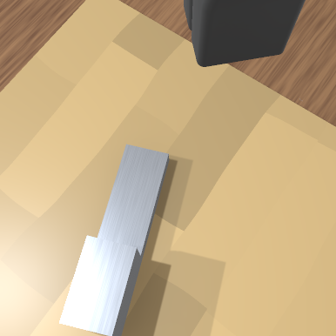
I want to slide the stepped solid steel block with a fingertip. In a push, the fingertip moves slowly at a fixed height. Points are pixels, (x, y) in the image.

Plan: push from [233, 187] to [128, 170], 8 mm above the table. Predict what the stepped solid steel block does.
It slides, and turns counterclockwise by about 25° (seen from above).

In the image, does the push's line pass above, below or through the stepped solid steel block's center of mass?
Above it

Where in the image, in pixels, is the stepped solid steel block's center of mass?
[114, 259]
